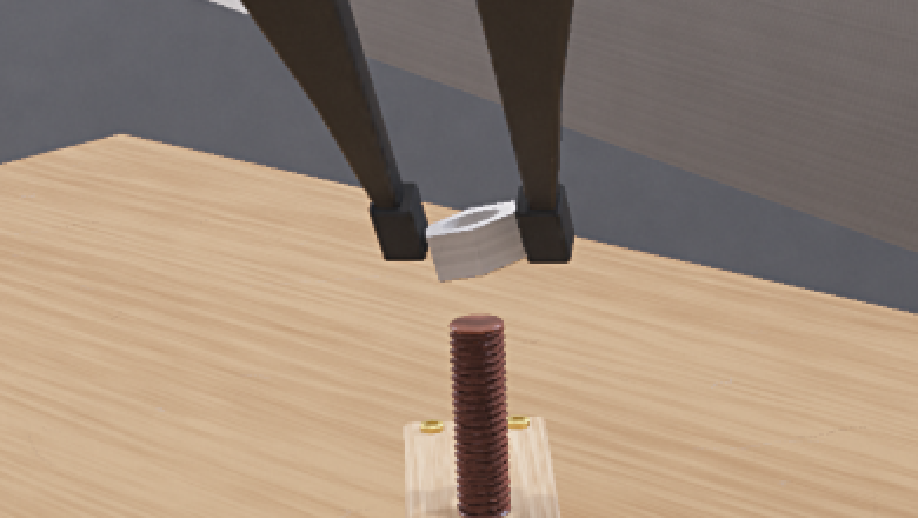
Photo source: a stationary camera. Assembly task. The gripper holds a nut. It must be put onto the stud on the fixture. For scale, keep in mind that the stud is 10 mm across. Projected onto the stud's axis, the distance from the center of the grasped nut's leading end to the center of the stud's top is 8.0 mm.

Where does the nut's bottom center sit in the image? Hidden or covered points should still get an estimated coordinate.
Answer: (483, 265)
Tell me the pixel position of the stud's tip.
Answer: (476, 322)
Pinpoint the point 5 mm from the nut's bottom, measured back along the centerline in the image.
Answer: (475, 238)
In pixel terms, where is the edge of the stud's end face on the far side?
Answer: (476, 313)
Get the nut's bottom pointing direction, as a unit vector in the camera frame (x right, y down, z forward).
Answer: [0.29, 0.92, 0.28]
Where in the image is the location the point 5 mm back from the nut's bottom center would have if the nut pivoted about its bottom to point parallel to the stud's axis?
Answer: (482, 237)
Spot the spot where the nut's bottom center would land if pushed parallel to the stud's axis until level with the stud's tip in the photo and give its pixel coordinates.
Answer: (485, 308)
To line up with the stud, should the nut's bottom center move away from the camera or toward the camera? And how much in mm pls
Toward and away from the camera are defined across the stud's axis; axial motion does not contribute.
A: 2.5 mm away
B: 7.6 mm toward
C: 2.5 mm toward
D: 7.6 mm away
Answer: B
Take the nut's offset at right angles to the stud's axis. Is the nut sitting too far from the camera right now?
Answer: Yes
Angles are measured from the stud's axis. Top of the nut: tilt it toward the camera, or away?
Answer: Toward
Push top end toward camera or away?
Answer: toward
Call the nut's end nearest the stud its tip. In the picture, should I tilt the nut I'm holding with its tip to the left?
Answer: Yes
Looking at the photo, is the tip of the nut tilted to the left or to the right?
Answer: To the right.
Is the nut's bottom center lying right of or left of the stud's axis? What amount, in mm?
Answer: Right, 1.6 mm
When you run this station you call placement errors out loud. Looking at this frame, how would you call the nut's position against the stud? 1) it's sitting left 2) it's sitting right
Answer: 2
